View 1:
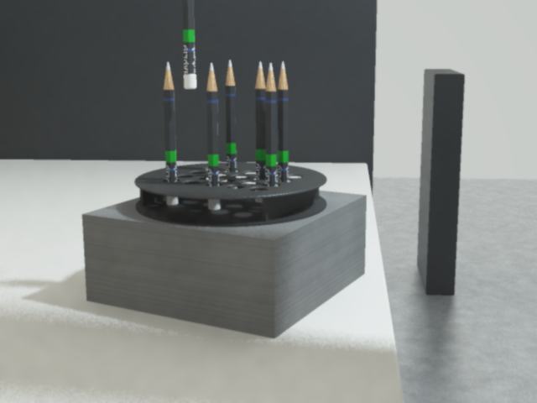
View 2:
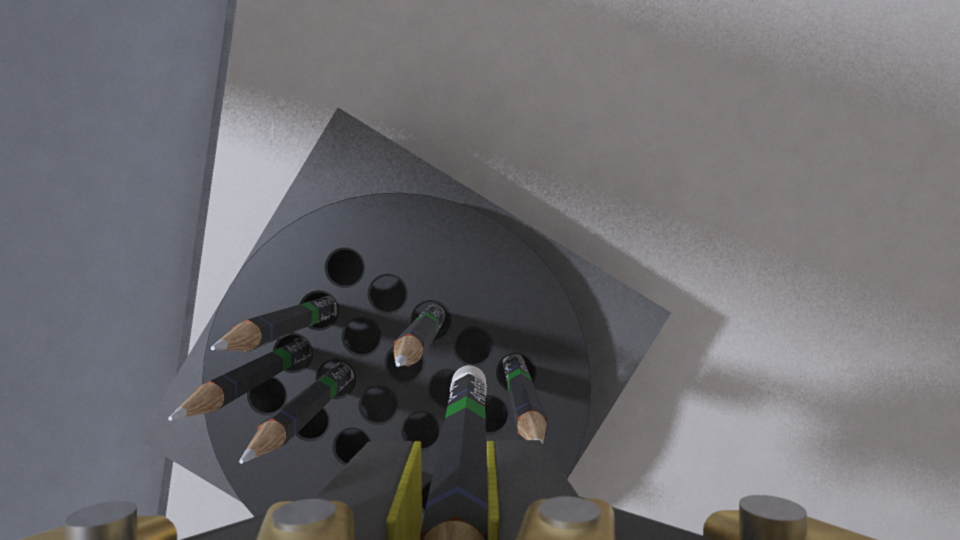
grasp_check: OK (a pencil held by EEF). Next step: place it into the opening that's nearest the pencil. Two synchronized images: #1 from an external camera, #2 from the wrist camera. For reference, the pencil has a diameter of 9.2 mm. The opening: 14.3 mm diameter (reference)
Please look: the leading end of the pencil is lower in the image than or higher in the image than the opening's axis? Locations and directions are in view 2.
Higher
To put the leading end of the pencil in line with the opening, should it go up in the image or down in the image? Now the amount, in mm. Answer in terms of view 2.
Down, 2.0 mm
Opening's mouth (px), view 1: [192, 182]
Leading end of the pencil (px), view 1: [190, 88]
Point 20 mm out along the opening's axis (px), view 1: [191, 156]
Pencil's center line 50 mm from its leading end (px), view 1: [188, 21]
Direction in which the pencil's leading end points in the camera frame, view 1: [0.00, 0.98, 0.21]
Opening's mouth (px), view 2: [473, 346]
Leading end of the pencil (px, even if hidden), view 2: [469, 381]
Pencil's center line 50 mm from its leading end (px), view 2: [464, 440]
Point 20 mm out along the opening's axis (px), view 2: [472, 355]
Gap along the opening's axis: 72.5 mm
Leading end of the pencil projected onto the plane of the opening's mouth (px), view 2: [472, 341]
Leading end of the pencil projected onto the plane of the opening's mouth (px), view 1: [192, 182]
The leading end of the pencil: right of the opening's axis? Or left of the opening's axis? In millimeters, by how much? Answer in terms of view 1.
Right, 0.2 mm
